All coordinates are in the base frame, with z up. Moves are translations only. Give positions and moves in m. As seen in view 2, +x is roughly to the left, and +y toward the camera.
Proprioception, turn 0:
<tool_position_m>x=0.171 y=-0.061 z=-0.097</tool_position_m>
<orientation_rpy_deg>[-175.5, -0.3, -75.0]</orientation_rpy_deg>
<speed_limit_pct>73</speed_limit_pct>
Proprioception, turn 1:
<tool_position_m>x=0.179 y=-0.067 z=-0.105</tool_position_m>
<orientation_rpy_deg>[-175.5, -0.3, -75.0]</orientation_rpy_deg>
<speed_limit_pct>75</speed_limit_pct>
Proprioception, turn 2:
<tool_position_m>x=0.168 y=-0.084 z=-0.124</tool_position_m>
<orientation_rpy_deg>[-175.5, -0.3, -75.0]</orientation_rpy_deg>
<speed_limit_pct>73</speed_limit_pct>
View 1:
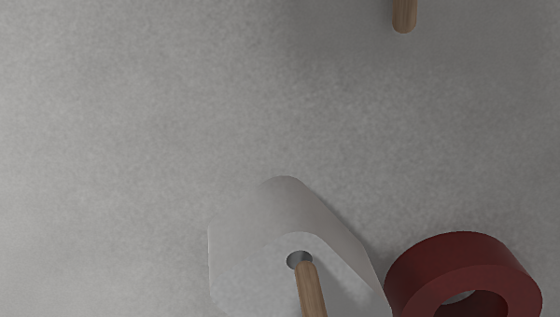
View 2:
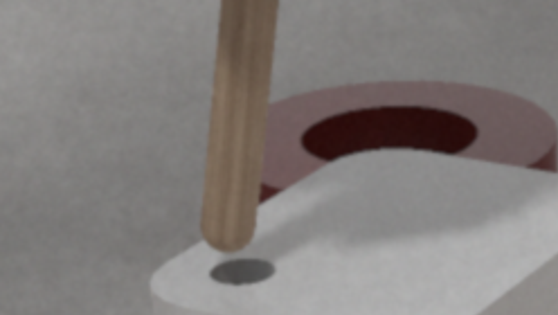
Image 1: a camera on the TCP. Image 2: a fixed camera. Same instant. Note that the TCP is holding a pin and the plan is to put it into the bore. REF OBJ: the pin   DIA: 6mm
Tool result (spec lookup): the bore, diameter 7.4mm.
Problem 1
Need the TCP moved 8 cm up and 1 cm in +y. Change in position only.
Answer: x=0.000 y=0.010 z=0.080
